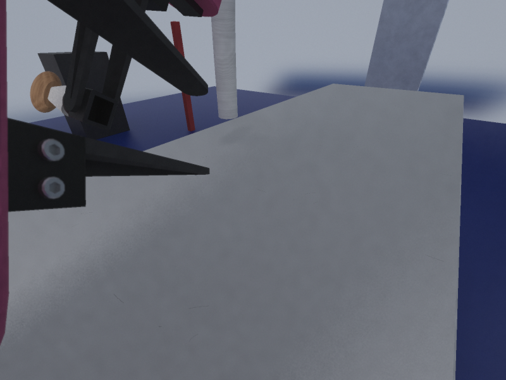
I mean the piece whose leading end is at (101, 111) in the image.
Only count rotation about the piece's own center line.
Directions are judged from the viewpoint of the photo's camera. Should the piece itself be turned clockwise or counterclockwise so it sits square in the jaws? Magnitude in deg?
counterclockwise, 5°
